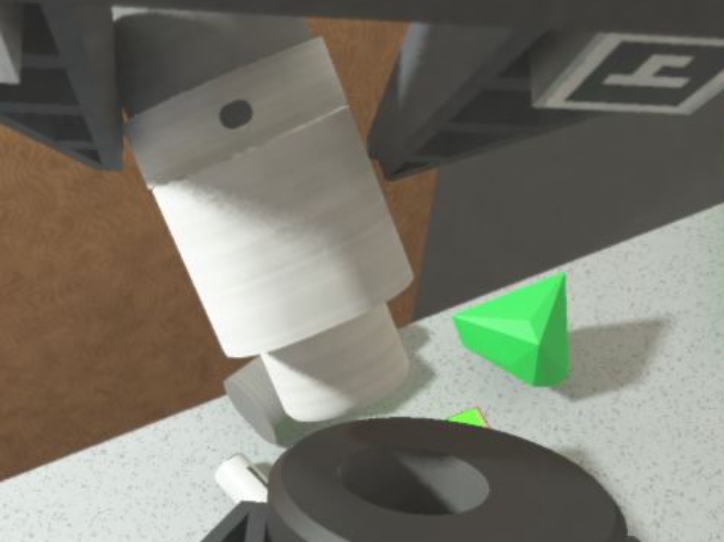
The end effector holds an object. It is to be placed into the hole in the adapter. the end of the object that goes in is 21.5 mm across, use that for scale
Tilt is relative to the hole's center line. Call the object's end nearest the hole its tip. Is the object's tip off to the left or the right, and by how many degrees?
The right, 26°
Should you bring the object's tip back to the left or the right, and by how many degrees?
The left, 26°
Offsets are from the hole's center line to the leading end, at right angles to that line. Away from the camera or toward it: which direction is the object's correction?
Toward the camera.
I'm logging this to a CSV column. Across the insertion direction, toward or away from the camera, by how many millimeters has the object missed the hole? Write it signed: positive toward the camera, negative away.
-10.8
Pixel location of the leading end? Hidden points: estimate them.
(348, 390)
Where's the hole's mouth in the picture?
(412, 477)
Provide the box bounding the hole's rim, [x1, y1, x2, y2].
[337, 445, 488, 515]
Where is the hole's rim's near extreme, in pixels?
(412, 513)
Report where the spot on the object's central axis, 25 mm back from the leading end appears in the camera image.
(289, 249)
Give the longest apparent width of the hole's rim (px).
153
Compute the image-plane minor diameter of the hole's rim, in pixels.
66
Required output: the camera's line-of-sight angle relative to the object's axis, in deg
72
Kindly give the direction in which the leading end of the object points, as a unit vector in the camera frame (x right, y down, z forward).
[0.39, 0.89, 0.23]
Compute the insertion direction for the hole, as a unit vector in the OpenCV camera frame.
[-0.05, 0.95, 0.31]
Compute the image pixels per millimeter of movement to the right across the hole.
6.7
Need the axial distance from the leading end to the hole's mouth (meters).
0.0089
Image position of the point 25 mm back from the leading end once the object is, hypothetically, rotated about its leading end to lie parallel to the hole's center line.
(361, 238)
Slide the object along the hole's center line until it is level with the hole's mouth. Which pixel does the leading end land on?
(344, 440)
